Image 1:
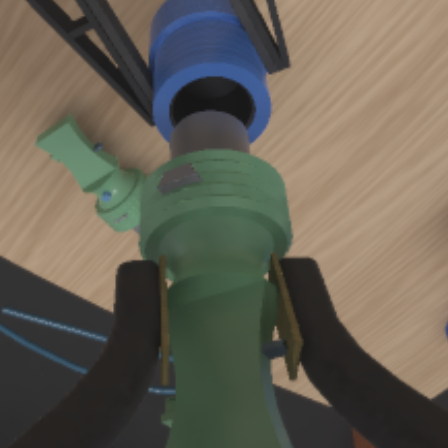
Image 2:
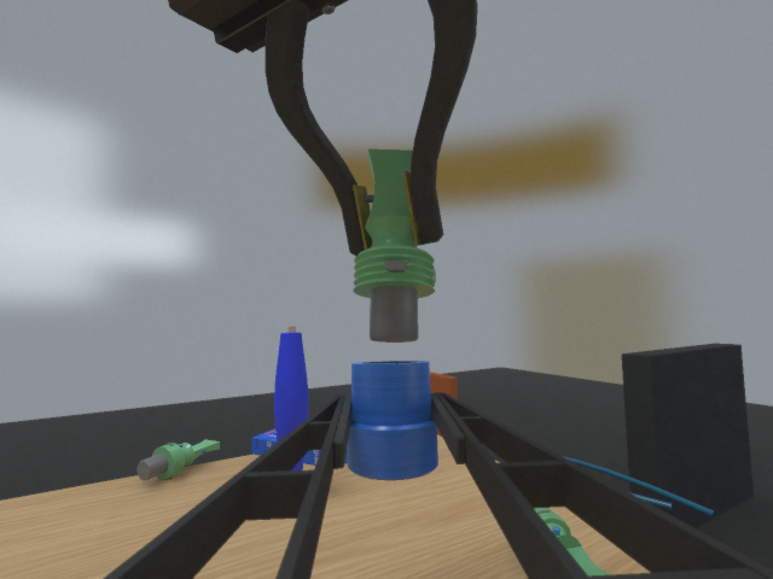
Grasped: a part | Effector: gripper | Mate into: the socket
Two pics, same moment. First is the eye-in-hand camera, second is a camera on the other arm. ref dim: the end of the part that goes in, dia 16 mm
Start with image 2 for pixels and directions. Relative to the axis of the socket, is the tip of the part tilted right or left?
left
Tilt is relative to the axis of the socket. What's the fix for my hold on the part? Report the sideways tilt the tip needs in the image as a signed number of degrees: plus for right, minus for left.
2°
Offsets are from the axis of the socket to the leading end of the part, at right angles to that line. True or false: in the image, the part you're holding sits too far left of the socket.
False
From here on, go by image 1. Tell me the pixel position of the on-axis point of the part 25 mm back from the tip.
[215, 236]
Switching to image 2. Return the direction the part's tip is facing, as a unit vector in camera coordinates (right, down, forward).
[-0.01, 0.97, -0.24]
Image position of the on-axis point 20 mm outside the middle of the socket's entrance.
[388, 300]
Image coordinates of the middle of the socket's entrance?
[390, 362]
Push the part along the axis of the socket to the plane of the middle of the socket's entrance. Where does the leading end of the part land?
[394, 362]
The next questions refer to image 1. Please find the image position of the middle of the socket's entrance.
[212, 112]
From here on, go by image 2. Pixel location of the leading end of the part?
[393, 340]
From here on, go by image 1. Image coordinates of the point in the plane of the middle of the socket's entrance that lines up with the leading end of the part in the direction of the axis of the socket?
[207, 116]
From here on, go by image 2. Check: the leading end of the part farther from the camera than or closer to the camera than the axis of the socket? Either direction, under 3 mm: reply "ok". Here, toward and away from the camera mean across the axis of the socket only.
ok
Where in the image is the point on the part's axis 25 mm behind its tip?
[394, 266]
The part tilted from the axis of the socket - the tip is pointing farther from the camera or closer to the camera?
closer
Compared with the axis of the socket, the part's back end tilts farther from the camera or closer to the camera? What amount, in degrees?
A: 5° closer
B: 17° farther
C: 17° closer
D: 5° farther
D
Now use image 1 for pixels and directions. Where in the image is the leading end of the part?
[209, 137]
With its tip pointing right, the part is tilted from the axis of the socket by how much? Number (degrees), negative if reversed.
0
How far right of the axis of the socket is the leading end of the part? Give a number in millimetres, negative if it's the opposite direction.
-1.1
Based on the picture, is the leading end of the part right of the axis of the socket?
no
